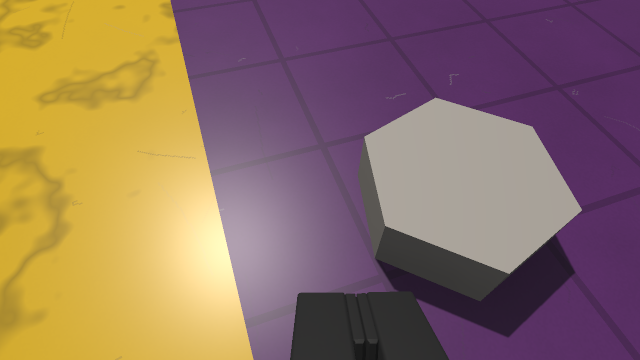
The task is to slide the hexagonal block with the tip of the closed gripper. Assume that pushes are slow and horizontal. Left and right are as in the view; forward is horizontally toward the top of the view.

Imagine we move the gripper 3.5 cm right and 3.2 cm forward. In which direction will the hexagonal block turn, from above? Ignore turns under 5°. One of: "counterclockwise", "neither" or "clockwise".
counterclockwise

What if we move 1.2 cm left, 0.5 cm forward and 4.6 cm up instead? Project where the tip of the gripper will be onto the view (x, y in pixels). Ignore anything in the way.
[295, 190]
